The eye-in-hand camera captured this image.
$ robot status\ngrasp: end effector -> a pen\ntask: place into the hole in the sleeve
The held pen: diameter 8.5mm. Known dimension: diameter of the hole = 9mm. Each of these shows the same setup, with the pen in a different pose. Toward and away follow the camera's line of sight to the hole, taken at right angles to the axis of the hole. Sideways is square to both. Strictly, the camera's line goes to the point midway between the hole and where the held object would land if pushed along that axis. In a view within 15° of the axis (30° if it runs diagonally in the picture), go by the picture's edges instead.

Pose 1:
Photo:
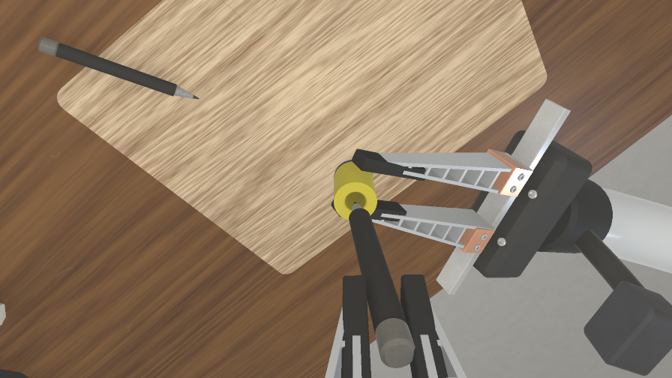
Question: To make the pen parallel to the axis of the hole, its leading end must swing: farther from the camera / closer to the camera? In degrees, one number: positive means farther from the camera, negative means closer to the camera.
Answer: -4
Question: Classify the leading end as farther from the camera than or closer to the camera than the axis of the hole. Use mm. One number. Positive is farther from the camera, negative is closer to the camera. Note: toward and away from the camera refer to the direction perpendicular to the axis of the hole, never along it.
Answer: -0.2
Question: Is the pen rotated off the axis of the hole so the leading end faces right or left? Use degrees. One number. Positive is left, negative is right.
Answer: 4
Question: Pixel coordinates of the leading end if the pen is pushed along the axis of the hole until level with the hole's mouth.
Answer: (355,201)

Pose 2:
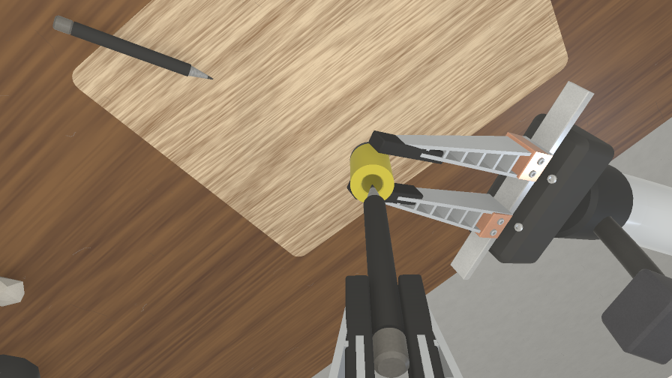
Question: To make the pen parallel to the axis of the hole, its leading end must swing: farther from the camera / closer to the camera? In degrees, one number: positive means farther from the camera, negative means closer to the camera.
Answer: 0
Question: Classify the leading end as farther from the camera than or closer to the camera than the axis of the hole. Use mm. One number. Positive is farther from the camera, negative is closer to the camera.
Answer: 0.0
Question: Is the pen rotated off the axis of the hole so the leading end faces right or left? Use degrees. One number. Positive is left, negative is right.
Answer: 0
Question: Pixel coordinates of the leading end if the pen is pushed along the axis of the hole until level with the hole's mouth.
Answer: (372,184)

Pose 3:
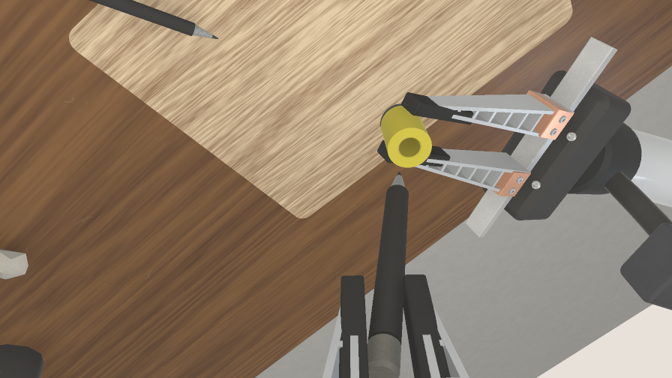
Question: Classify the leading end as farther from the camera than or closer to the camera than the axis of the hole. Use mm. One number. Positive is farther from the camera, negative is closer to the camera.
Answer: 5.2
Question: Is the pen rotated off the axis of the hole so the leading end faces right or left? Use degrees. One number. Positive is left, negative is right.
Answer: -10
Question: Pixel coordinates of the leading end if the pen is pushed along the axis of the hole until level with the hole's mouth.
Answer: (396,163)

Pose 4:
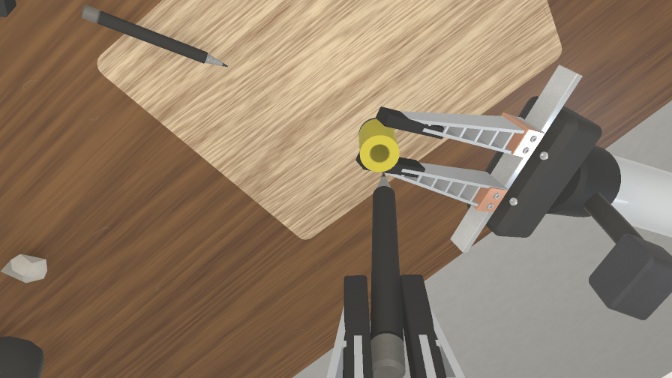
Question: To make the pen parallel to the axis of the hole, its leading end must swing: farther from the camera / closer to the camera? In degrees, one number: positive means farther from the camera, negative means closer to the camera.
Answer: 4
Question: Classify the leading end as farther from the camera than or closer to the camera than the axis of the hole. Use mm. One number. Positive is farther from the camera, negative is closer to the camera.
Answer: -2.0
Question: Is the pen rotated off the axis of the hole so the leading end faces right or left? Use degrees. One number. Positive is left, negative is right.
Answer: -4
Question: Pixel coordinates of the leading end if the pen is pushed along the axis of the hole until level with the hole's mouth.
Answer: (379,149)

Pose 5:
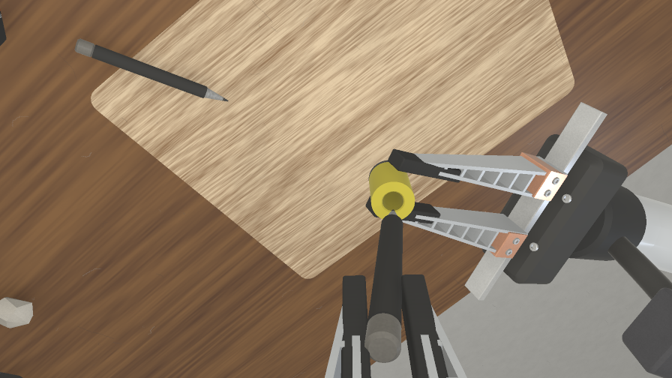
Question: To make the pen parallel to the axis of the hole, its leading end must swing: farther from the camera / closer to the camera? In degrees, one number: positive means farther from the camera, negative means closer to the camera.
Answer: -8
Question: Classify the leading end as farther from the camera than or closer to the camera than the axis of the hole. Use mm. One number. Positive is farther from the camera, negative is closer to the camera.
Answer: 3.8
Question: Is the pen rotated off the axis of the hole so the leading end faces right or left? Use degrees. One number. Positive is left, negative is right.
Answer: -5
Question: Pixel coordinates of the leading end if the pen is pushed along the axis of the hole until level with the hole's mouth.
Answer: (393,210)

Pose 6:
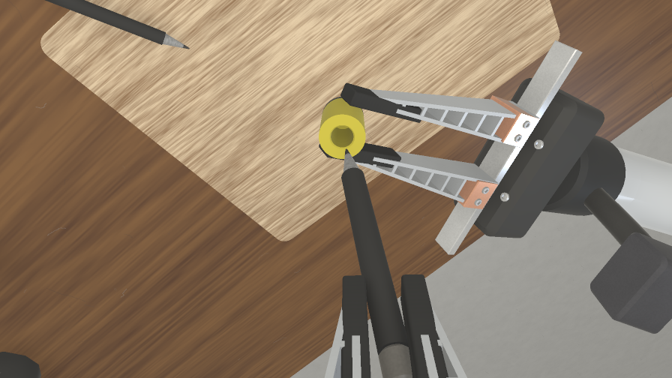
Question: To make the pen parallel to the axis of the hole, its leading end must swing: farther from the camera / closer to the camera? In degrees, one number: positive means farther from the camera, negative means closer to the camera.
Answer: 15
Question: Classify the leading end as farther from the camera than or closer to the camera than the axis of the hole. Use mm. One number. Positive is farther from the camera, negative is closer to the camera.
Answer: 4.9
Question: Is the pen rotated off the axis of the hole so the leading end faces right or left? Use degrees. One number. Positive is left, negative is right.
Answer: 9
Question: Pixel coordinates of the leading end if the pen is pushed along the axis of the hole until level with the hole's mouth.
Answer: (346,148)

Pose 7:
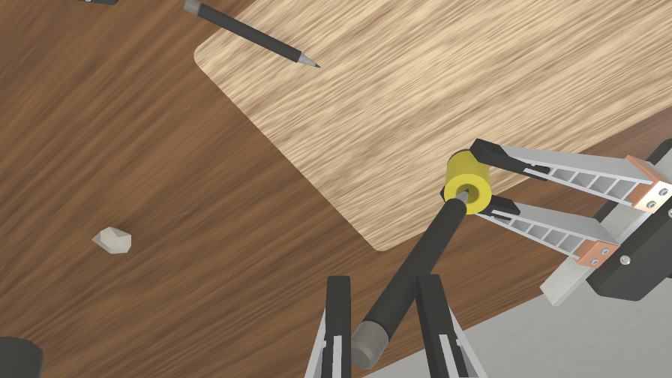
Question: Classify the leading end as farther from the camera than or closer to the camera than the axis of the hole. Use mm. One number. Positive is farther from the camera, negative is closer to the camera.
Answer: -2.4
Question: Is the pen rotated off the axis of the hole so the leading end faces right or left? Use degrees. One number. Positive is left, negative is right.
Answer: -15
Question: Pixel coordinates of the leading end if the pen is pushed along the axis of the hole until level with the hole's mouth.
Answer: (467,189)

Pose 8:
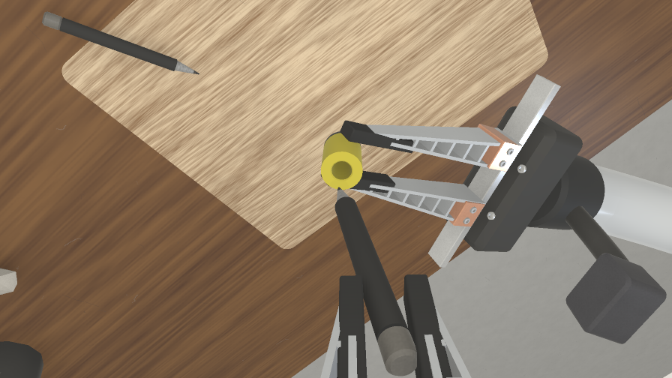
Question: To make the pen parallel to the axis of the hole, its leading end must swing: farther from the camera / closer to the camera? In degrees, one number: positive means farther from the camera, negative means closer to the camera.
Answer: -1
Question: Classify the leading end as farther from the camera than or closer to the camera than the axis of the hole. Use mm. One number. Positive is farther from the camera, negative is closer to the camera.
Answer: 1.6
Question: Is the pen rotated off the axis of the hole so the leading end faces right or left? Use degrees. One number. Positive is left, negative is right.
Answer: 10
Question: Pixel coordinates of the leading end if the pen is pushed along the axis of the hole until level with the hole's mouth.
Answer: (339,174)
